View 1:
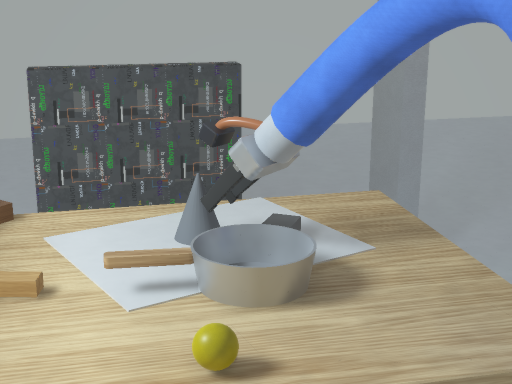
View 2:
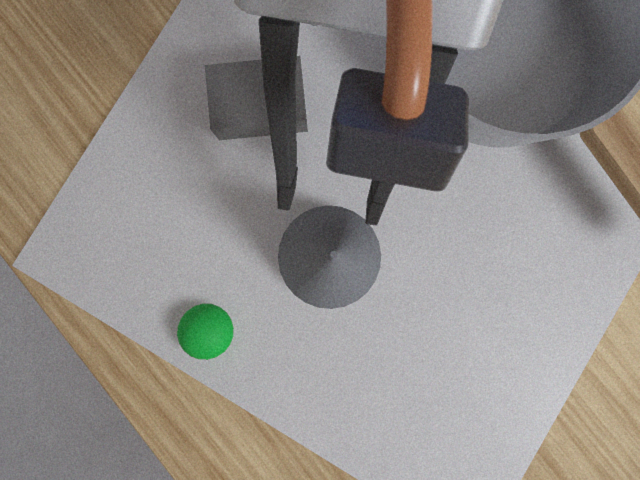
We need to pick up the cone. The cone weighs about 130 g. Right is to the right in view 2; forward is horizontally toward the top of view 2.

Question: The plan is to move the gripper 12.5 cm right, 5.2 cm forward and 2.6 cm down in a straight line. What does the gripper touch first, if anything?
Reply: The pan
